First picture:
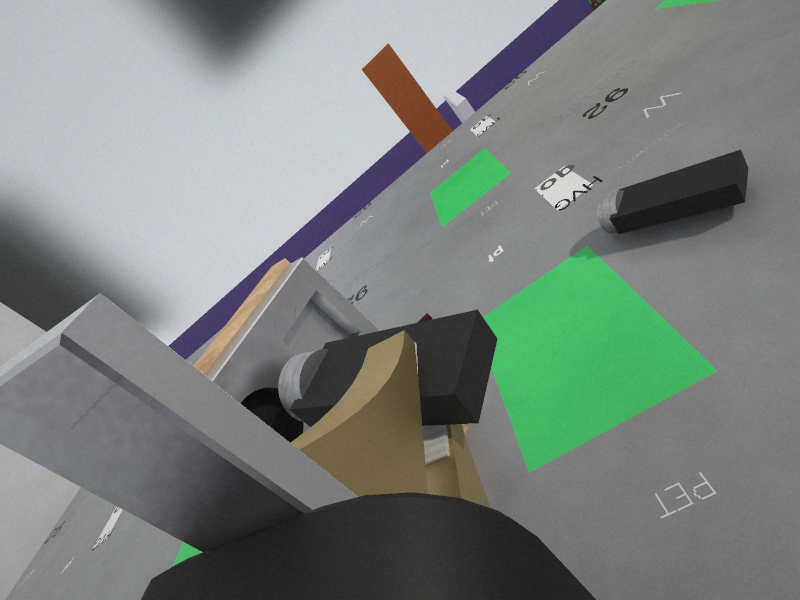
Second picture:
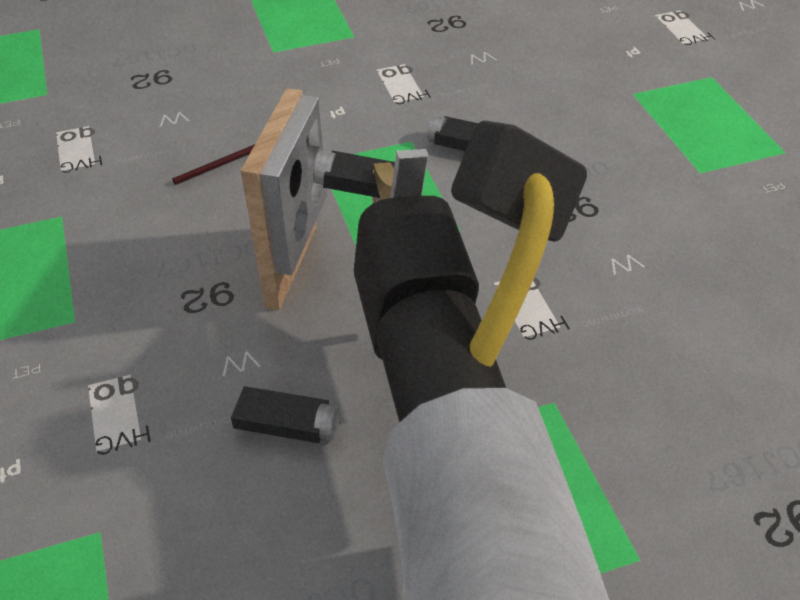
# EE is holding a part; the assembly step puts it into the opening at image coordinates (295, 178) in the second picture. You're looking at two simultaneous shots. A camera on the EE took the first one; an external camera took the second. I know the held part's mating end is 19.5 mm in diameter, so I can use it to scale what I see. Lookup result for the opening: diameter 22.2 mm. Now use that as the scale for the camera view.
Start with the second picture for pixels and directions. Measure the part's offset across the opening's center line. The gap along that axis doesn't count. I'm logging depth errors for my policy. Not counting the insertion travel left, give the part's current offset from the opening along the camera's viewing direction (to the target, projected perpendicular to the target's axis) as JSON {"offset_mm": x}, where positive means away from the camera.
{"offset_mm": 8.8}

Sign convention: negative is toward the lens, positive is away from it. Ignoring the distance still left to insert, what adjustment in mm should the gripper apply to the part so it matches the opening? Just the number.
-8.8

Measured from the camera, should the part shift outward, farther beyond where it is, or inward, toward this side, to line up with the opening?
Inward

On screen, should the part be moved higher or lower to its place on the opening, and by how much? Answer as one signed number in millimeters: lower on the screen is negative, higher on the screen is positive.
-8.5 mm

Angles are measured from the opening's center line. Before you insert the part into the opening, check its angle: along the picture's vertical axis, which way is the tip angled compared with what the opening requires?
Up

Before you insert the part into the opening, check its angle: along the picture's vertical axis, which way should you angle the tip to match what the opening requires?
Down

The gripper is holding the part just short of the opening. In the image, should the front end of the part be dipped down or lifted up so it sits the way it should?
down

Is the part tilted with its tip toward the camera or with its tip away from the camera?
It's tilted 8° with its tip toward the camera.

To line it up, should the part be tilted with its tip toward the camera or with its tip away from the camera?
Tilt it 8° with its tip away from the camera.

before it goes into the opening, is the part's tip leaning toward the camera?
yes
